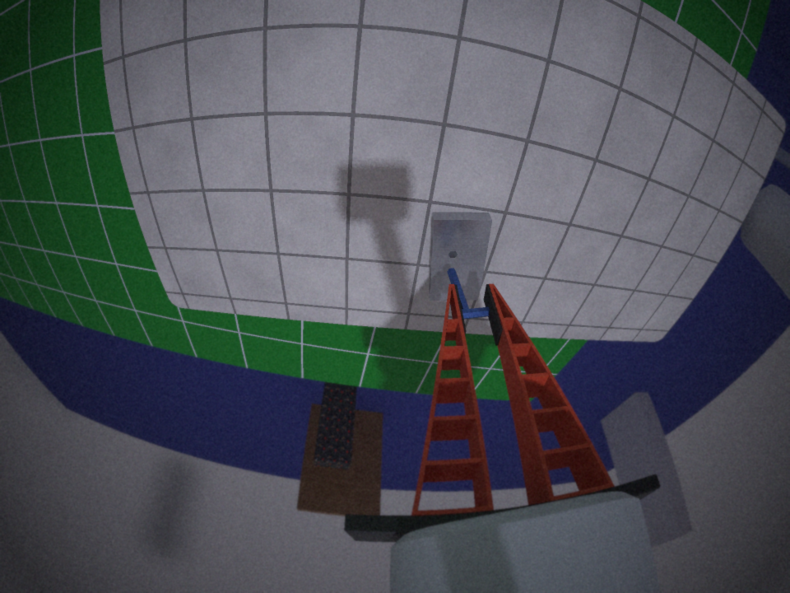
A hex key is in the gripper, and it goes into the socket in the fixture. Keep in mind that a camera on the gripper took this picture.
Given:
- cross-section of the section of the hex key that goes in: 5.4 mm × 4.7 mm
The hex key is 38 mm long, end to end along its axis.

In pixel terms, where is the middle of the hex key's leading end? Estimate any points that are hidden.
(451, 270)
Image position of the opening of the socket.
(452, 254)
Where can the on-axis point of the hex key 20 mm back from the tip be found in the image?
(459, 294)
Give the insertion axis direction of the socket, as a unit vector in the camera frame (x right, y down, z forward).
[0.00, -0.69, 0.72]
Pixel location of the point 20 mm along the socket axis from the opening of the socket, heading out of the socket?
(457, 275)
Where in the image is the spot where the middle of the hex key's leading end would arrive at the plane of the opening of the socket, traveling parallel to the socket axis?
(448, 257)
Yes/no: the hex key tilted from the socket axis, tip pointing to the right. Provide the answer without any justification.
No
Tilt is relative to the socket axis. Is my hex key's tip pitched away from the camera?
No.
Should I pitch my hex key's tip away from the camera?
Yes.
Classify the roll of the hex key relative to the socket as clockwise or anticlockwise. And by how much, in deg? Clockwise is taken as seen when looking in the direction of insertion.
Hard to tell from this view: somewhere between 13° clockwise and 21° anticlockwise. A closer look or another angle would help.
